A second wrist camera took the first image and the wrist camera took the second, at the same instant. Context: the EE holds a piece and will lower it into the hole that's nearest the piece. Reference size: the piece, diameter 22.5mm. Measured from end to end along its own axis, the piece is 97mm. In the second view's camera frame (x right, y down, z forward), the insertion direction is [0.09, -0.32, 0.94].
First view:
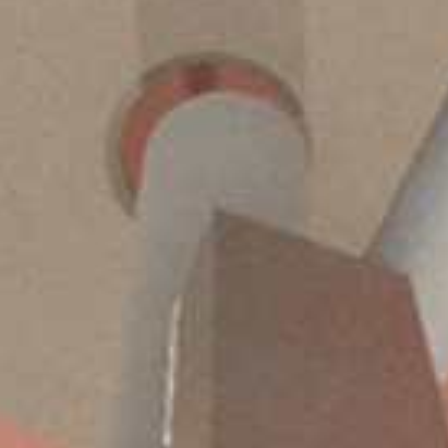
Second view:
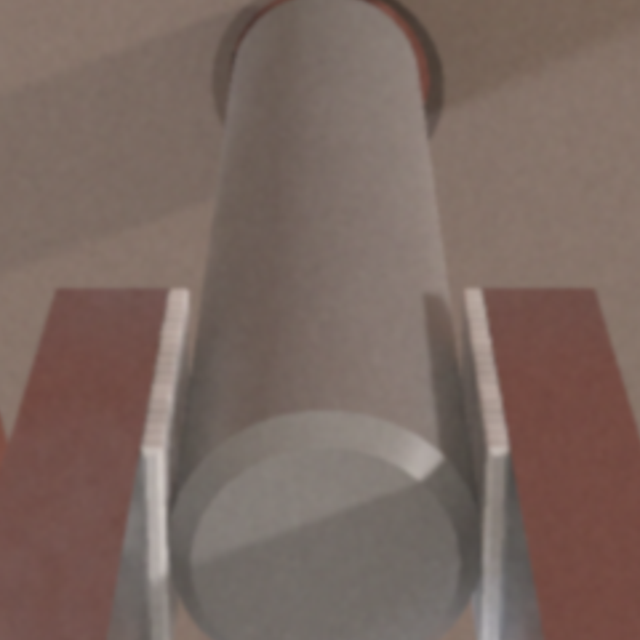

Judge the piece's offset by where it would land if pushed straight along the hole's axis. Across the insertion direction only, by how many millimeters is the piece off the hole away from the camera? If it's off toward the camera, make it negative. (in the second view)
-2.5 mm
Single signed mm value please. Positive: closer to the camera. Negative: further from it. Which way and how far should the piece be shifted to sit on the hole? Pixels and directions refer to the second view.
-2.5
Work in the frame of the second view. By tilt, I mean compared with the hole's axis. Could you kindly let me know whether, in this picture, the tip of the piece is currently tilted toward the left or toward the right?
The tip is tilted toward the left.
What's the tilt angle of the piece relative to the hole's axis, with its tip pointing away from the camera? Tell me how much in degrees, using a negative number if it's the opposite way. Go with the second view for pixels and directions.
3
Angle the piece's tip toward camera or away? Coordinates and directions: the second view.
toward
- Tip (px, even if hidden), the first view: x=225, y=164
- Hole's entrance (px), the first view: x=208, y=153
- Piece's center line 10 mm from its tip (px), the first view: x=225, y=192
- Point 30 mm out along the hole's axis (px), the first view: x=205, y=217
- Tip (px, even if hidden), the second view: x=325, y=76
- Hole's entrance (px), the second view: x=327, y=86
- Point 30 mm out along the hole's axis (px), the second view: x=303, y=195
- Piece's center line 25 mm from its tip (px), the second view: x=325, y=158
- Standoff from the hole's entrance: 2.8 mm
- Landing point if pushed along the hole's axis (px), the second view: x=327, y=67
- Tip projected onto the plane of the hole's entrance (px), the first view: x=225, y=159
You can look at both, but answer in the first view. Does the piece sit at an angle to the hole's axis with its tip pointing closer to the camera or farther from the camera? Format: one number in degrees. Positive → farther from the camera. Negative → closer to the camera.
-5
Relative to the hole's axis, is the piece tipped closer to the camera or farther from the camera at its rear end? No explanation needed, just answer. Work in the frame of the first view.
Farther
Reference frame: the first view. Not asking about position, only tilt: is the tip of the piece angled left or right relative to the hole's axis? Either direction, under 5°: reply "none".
none
